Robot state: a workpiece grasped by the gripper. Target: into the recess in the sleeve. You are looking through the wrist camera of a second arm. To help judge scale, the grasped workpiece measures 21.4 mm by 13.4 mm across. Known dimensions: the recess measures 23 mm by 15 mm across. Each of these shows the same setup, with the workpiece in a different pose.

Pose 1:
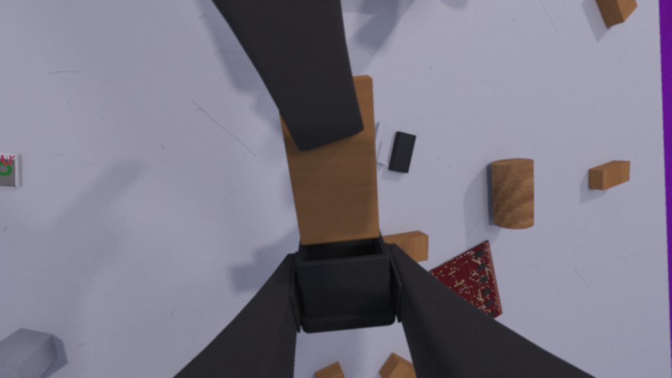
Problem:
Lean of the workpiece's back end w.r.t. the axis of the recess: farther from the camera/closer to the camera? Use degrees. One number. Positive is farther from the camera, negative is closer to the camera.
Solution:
0
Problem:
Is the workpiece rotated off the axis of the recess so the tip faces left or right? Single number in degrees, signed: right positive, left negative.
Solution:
0
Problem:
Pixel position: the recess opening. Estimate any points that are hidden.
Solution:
(340, 243)

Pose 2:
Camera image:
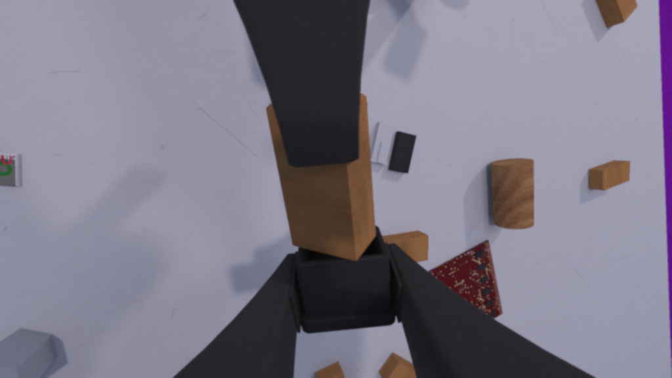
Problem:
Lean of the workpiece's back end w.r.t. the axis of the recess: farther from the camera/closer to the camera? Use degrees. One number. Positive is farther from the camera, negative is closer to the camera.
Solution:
0
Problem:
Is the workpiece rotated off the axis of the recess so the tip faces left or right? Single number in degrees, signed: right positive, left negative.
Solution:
1
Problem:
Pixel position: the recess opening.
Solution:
(340, 243)
